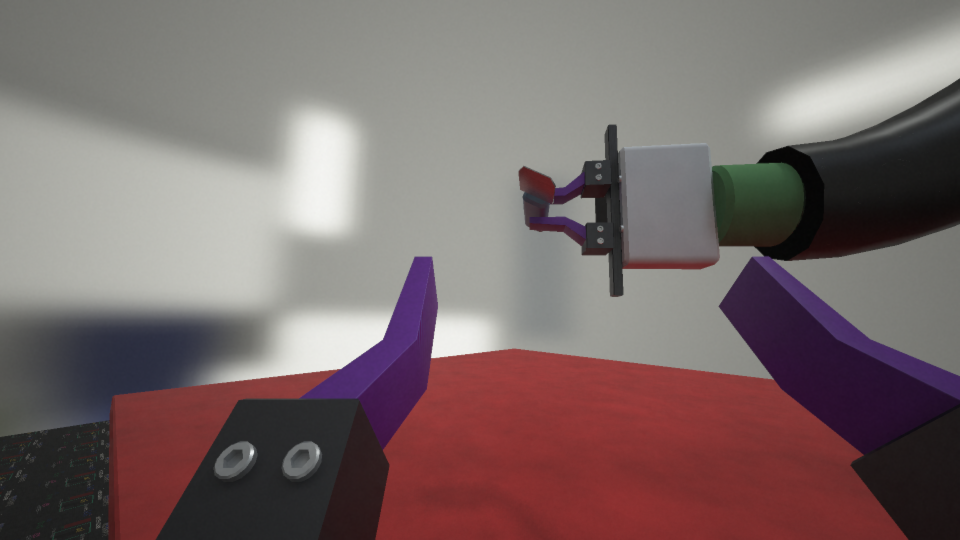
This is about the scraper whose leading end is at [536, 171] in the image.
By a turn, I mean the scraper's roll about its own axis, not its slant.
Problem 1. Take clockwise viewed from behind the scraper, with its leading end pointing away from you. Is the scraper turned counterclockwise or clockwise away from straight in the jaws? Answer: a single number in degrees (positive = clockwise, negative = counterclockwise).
-27
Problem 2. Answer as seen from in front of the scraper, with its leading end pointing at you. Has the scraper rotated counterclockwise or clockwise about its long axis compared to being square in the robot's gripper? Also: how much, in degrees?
27 degrees clockwise
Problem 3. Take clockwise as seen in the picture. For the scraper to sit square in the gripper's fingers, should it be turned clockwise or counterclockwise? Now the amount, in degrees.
27 degrees counterclockwise
